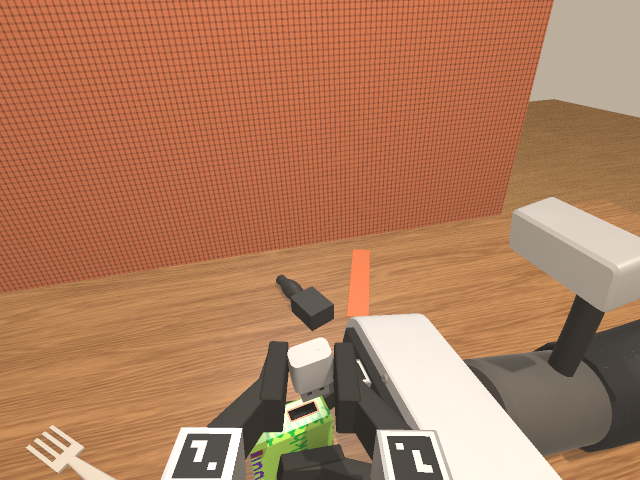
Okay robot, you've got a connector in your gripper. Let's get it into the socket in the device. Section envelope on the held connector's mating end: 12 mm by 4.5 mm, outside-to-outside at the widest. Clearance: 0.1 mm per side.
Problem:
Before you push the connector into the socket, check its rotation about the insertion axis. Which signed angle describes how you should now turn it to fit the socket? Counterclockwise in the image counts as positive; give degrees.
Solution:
+3.5°
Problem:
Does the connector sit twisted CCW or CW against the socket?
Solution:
It sits twisted 3.5° CW.
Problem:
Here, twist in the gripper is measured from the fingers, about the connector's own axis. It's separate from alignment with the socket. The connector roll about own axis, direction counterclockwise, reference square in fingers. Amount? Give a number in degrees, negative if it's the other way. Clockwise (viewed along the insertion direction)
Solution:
20.1
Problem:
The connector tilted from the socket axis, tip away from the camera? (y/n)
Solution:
yes
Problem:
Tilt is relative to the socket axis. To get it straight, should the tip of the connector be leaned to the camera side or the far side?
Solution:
Lean it 8.4° to the camera side.
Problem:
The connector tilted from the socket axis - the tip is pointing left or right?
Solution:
right
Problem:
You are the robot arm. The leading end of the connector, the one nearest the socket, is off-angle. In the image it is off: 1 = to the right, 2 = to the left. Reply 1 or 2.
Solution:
1
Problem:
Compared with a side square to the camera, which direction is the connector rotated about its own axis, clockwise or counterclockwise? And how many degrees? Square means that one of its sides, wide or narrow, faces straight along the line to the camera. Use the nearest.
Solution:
counterclockwise, 12.0°
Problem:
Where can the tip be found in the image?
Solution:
(314, 393)
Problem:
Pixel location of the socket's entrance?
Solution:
(302, 411)
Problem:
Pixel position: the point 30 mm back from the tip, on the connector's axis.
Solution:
(309, 352)
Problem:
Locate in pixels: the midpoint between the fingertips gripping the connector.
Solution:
(311, 357)
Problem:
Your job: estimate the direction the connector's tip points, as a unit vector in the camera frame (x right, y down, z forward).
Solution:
[0.06, 0.77, 0.63]
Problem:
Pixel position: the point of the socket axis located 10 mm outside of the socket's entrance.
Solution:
(301, 396)
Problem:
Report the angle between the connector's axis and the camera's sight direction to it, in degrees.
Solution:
27.9°
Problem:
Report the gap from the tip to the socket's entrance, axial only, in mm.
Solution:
11.5 mm
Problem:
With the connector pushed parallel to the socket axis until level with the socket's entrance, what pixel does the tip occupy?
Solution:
(315, 410)
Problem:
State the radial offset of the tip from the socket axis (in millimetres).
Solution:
5.6 mm
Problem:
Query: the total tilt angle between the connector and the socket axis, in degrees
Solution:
9.1°
